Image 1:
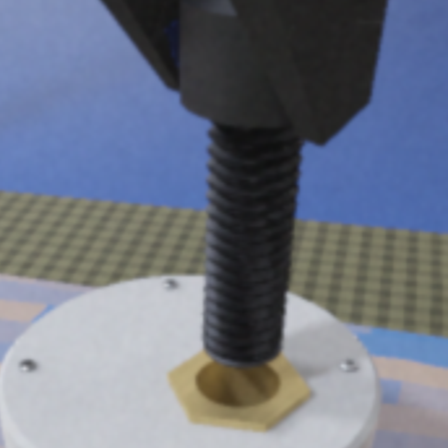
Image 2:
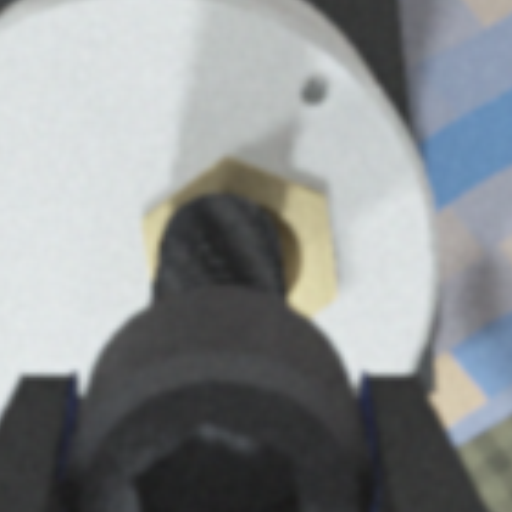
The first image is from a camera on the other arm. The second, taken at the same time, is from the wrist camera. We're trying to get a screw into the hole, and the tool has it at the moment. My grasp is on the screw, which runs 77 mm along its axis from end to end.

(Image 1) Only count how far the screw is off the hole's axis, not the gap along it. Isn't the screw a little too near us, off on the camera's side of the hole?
No

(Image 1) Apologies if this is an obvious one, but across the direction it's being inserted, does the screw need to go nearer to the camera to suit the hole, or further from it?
nearer

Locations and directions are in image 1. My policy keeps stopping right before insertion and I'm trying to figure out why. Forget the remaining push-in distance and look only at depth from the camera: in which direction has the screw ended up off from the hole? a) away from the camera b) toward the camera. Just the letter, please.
a
